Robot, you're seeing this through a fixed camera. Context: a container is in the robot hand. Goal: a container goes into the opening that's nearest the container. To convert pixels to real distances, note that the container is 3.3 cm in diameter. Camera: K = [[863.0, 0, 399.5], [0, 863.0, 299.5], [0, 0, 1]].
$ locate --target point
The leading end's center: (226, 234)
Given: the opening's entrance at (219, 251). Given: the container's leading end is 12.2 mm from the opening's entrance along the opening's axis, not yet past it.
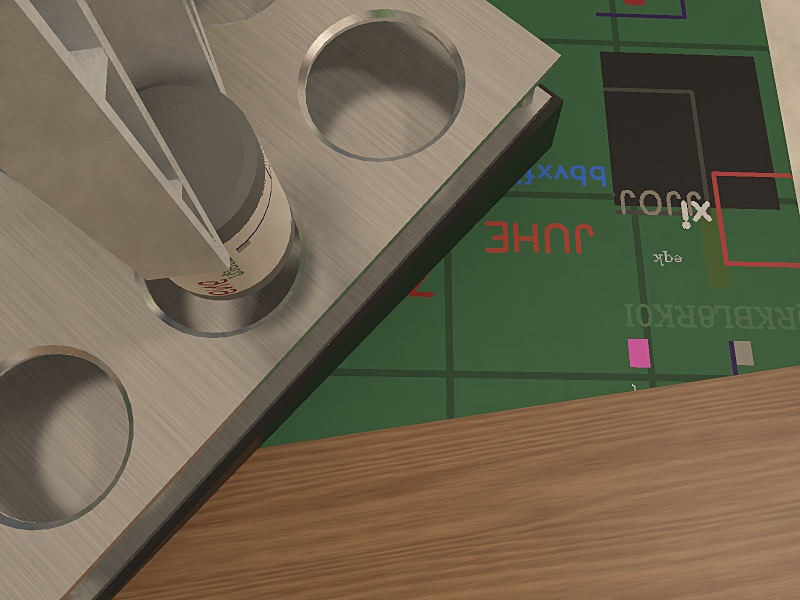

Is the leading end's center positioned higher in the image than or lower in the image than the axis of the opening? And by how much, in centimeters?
higher, 0.03 cm
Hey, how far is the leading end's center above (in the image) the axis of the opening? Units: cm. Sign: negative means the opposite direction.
0.03
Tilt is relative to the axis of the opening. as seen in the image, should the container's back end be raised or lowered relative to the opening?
it should be raised.
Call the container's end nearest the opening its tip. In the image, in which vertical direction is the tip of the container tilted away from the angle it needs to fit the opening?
Up
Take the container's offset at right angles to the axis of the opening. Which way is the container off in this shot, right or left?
It's off to the right.
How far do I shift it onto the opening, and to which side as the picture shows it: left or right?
5.0 mm to the left
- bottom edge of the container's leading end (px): (224, 294)
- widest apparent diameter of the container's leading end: 123 px
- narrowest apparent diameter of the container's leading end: 114 px
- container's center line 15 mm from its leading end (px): (210, 214)
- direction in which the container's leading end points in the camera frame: [0.04, 0.23, 0.97]
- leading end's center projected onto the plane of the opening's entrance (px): (239, 250)
